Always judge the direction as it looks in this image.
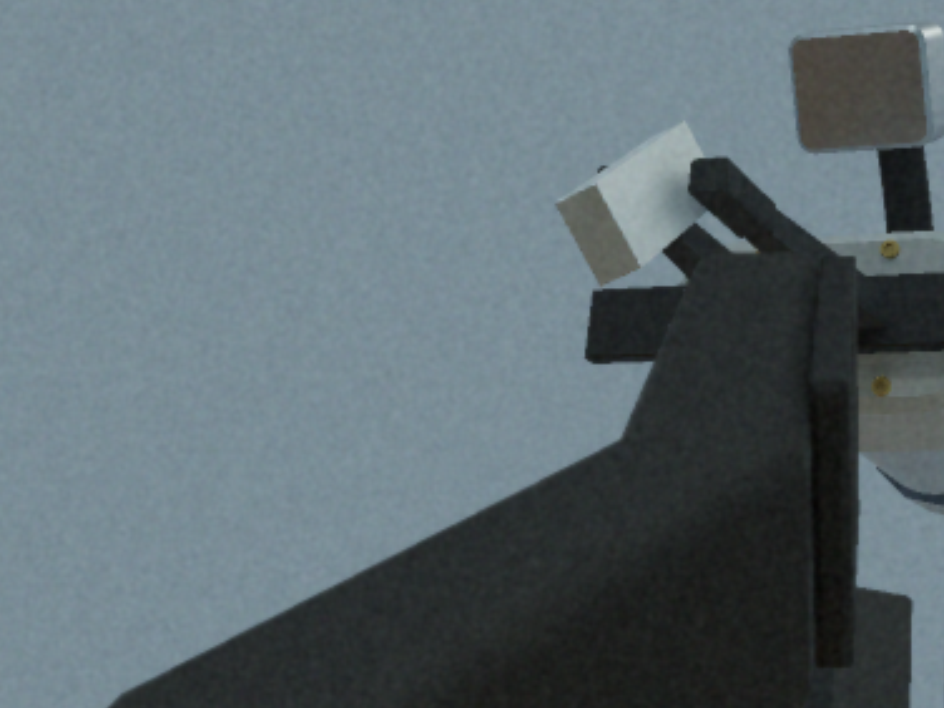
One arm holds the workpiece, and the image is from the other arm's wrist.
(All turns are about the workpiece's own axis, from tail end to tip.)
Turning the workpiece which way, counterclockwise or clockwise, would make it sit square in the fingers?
clockwise

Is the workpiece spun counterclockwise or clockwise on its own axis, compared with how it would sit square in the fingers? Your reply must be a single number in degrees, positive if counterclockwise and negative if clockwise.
20
